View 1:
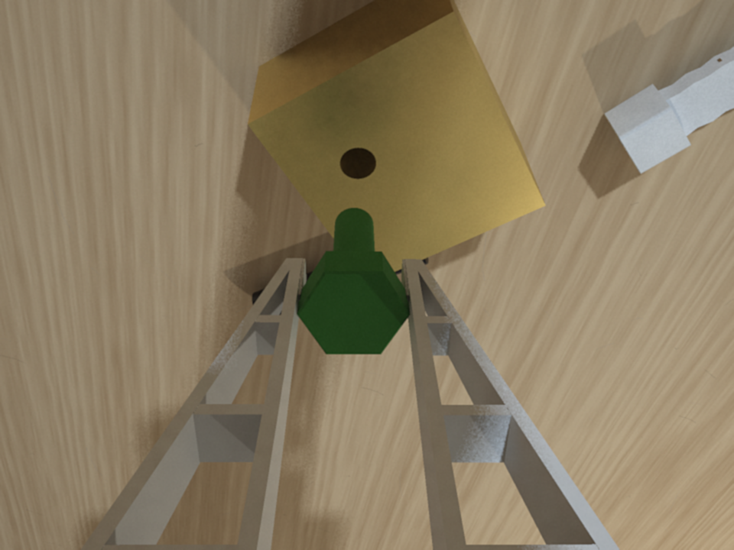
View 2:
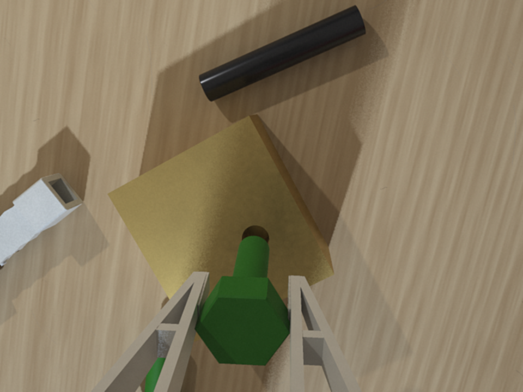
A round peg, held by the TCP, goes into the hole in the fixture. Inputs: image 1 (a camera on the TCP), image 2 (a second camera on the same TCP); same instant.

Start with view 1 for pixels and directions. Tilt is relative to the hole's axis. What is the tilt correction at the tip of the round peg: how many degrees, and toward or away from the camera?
11° toward the camera
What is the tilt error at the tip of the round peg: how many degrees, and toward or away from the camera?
11° away from the camera
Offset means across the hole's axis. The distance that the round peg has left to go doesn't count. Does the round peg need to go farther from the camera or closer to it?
Closer to the camera, by 3.4 mm.
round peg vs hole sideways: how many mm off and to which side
1.9 mm, left
